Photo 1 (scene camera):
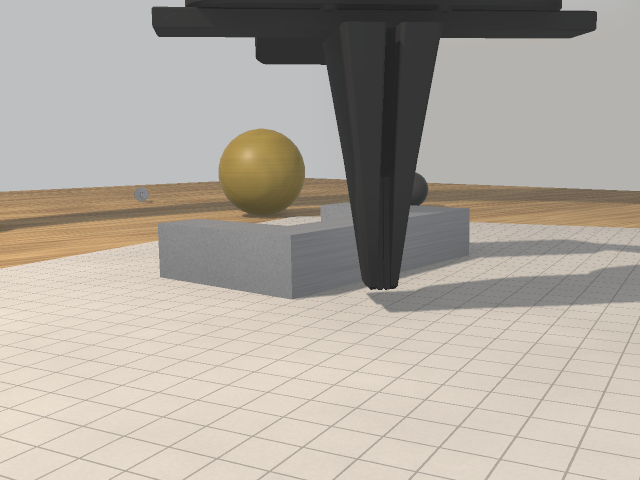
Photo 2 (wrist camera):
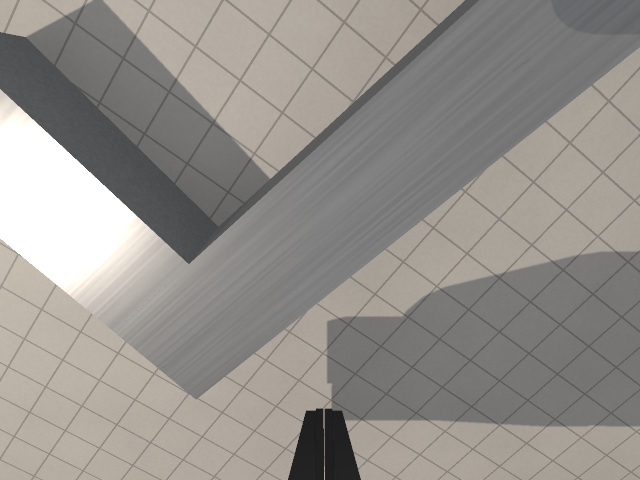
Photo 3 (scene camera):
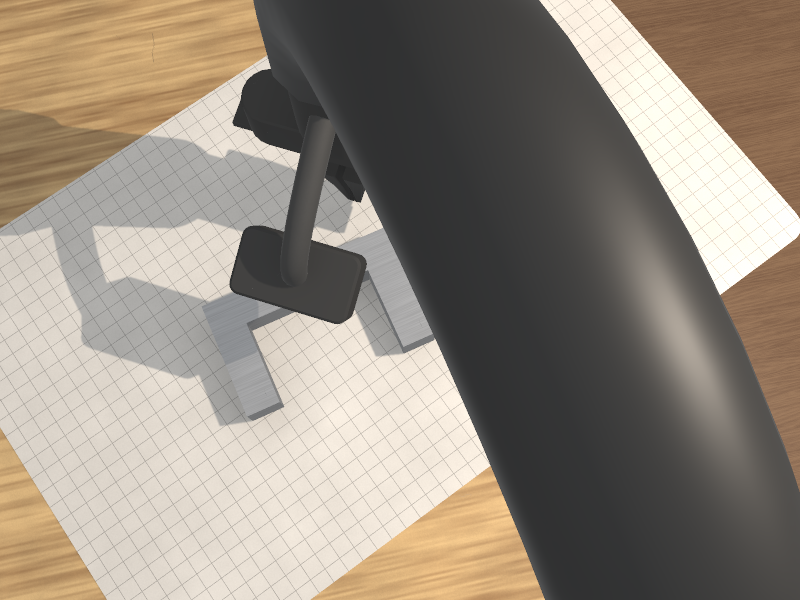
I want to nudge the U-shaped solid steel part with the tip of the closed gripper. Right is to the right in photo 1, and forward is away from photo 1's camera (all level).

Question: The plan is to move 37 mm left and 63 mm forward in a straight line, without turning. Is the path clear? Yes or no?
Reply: No
